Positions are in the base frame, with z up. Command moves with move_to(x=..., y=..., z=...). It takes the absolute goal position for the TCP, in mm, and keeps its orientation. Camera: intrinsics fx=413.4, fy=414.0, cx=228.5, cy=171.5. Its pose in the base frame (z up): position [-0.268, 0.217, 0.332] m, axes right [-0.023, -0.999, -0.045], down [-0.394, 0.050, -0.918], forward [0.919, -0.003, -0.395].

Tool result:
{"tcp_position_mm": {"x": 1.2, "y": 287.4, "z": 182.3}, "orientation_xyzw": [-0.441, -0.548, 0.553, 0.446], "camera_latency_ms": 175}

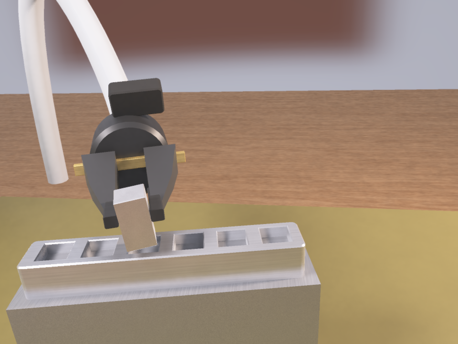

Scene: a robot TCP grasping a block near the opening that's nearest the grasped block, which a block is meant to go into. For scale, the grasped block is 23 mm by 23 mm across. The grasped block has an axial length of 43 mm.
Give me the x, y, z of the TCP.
{"x": 1.2, "y": 287.4, "z": 182.3}
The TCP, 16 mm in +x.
move_to(x=17.2, y=287.4, z=182.3)
